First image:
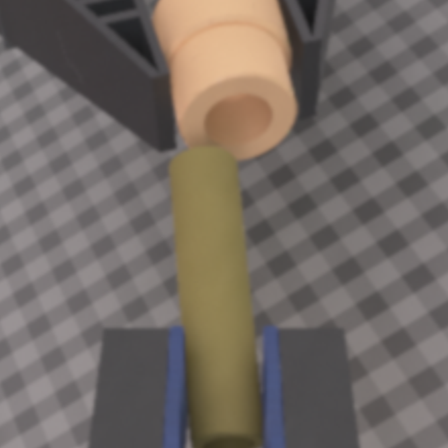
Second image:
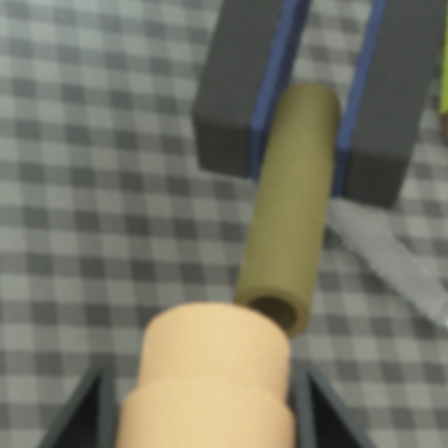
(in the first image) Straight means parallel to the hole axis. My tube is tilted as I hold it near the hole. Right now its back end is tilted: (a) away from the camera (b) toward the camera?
a
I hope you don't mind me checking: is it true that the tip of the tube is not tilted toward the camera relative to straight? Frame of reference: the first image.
No
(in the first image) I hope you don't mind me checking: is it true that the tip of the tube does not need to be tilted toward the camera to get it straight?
Yes
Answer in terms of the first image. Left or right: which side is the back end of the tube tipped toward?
Left
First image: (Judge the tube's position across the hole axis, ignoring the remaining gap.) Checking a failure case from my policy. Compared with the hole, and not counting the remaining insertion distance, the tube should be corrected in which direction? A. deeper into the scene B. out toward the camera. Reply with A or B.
B
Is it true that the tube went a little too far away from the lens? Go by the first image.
Yes
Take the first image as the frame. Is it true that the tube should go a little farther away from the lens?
No
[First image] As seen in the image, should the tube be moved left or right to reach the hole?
Right
